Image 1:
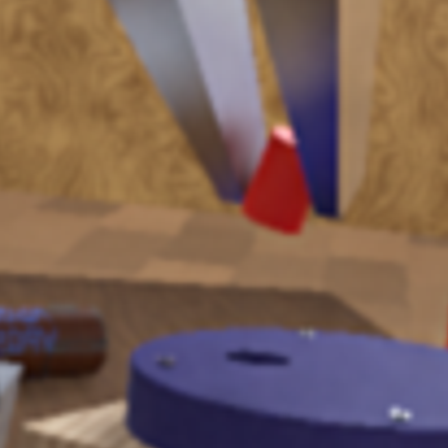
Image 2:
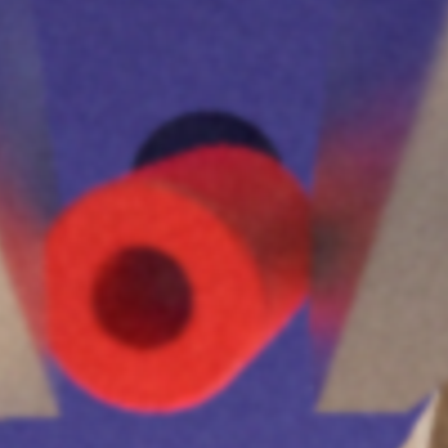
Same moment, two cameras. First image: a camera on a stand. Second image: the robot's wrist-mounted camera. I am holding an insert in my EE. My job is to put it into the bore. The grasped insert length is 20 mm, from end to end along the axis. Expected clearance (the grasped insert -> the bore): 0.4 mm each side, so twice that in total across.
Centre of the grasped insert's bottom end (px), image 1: (270, 221)
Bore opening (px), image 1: (258, 358)
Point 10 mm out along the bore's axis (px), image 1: (262, 316)
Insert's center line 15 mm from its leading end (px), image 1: (293, 161)
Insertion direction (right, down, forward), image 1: [-0.10, 0.96, 0.25]
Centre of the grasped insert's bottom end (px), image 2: (225, 243)
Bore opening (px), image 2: (207, 187)
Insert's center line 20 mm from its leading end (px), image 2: (142, 297)
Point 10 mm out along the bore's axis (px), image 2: (210, 199)
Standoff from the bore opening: 32 mm
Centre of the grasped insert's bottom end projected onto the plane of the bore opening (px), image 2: (212, 193)
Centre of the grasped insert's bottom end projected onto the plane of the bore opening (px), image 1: (257, 357)
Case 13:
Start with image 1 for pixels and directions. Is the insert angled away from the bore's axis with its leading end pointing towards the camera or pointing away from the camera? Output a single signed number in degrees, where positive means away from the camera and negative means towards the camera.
6
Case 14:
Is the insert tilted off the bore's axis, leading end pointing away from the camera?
Yes
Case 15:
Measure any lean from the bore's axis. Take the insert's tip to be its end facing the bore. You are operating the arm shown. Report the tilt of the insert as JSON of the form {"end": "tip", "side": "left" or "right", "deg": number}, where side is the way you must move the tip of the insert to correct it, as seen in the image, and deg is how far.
{"end": "tip", "side": "right", "deg": 16}
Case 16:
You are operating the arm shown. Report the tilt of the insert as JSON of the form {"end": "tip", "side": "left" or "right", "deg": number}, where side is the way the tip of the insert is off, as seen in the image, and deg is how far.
{"end": "tip", "side": "left", "deg": 16}
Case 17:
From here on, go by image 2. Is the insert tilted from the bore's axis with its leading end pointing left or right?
Right
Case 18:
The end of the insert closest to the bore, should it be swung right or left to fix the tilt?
It should be swung left.
